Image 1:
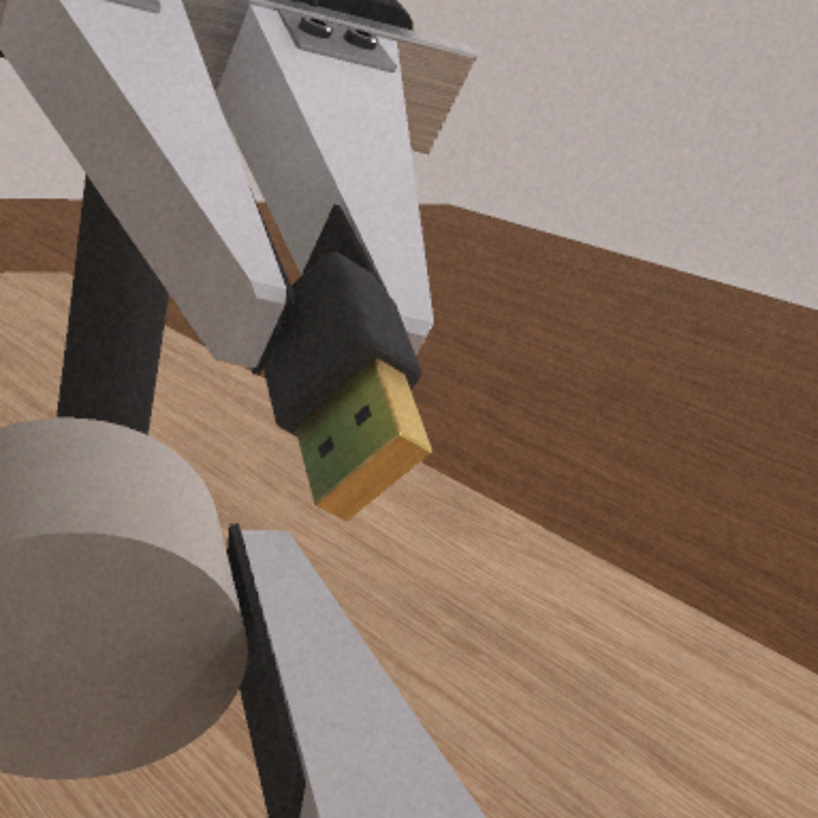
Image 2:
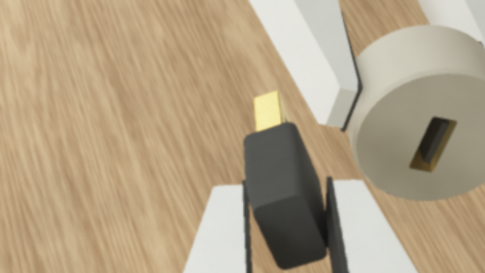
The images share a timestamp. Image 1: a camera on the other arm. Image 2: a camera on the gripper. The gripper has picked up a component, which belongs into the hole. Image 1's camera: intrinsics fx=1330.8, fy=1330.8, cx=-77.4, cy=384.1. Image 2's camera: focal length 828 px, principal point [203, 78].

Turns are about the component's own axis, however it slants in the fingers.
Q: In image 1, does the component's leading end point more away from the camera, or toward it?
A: Toward
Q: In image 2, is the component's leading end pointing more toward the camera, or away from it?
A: Away
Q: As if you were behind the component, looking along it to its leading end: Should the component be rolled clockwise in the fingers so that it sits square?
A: Yes
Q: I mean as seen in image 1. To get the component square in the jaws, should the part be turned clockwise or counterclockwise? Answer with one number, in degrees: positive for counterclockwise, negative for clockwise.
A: 19
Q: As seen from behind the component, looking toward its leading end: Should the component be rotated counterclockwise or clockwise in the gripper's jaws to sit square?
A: Clockwise
